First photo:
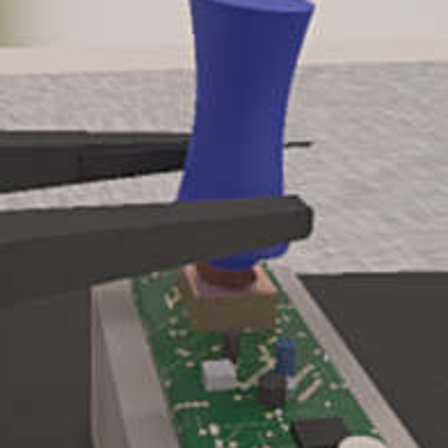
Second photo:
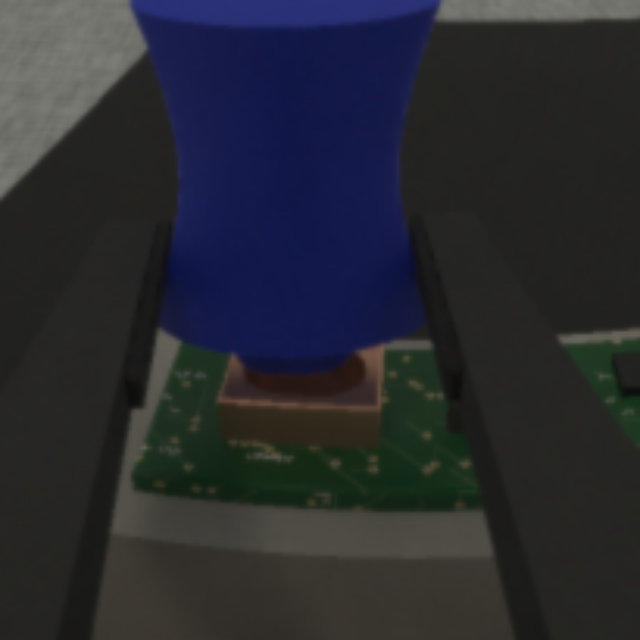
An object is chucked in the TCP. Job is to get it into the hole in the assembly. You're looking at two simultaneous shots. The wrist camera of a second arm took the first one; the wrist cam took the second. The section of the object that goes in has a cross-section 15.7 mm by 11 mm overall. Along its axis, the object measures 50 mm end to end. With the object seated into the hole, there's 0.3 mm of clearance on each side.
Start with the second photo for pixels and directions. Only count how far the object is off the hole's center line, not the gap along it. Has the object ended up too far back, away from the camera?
Yes
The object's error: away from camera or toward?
Away from the camera.
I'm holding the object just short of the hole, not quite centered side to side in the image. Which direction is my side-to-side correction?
Rightward.
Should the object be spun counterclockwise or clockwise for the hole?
Clockwise
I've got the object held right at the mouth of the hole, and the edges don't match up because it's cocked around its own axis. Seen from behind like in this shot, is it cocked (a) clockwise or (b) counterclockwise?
b
